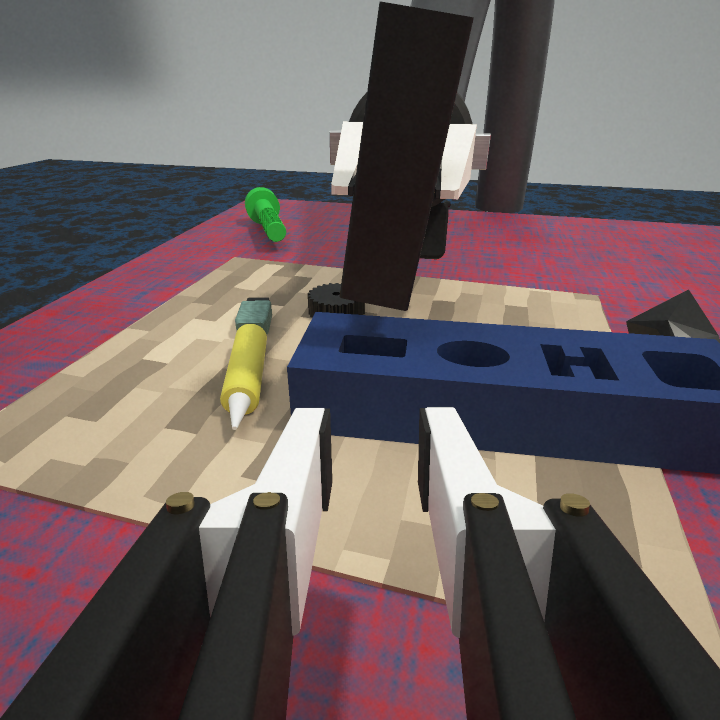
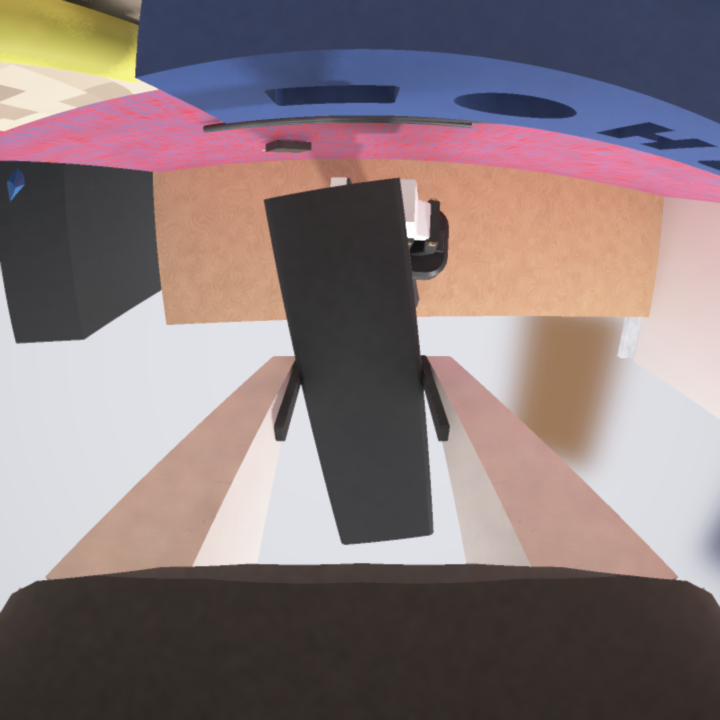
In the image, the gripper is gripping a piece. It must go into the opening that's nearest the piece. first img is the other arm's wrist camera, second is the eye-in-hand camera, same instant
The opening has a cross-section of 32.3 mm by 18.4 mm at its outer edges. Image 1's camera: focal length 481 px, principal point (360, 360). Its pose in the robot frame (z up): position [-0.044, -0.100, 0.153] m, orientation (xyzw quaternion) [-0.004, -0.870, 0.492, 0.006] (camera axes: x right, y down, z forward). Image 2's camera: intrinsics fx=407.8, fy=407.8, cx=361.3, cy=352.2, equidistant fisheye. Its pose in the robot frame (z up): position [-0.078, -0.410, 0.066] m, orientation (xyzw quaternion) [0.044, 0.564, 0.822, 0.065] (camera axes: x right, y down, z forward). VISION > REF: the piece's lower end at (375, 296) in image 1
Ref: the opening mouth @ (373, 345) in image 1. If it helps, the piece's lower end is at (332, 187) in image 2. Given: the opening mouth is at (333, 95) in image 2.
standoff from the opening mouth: 24.9 mm
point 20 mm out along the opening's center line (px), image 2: (333, 169)
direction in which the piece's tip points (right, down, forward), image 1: [-0.15, 0.83, 0.54]
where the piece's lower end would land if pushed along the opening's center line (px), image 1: (374, 342)

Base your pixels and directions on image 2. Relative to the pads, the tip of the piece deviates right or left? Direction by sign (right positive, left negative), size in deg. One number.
-8
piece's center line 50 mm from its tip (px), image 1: (395, 187)

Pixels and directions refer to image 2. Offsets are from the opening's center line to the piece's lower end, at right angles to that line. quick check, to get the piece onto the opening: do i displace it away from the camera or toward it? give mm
away from the camera, 3.1 mm
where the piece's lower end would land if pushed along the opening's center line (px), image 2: (332, 92)

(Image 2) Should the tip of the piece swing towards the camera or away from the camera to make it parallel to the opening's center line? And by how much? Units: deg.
0°
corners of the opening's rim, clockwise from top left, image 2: (262, 90), (400, 85), (394, 103), (277, 106)
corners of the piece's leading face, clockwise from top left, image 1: (345, 282), (410, 295), (407, 311), (338, 297)
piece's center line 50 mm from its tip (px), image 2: (361, 371)

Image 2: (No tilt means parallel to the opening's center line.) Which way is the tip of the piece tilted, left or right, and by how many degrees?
Left, 8 degrees

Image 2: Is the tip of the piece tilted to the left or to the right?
The tip is tilted to the left.
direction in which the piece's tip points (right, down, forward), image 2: [-0.14, -0.92, -0.37]
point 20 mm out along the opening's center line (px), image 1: (374, 308)

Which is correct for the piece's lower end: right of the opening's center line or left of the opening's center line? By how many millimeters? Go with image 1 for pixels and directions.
right, 0.3 mm

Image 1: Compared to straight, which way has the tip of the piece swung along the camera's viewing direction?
Away from the camera

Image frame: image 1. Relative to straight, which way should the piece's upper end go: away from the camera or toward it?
Its upper end should go away from the camera.
